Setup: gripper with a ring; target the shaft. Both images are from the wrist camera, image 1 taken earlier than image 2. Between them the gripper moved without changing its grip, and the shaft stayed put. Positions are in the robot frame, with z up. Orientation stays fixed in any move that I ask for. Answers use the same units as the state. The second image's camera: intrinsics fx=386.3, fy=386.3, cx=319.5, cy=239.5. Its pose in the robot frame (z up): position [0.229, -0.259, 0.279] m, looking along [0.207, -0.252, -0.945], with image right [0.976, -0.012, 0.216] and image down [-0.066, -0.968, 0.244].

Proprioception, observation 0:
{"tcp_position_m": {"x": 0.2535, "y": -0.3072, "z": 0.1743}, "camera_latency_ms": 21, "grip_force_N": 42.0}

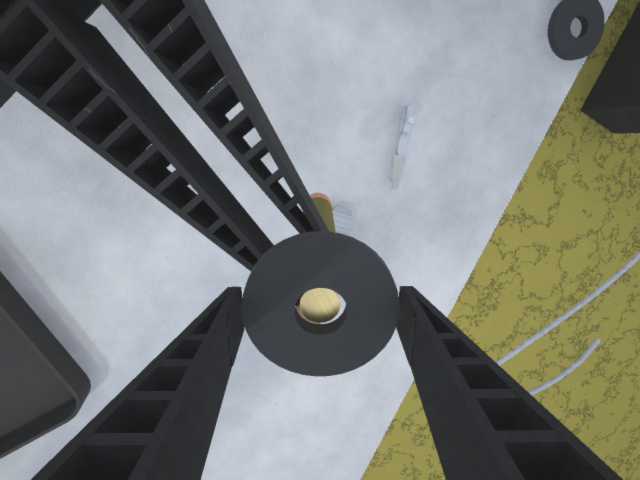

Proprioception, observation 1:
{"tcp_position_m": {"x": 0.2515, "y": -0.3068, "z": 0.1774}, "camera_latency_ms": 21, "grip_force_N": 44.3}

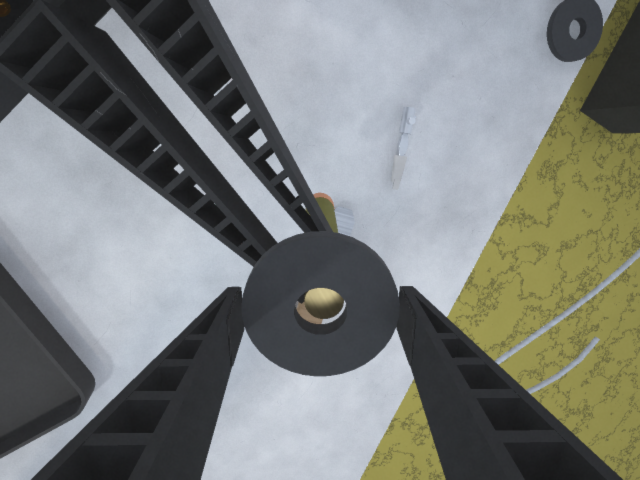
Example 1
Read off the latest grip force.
44.3 N
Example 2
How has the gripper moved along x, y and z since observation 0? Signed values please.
{"x": -0.0020, "y": 0.0004, "z": 0.0031}
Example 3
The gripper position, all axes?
{"x": 0.2515, "y": -0.3068, "z": 0.1774}
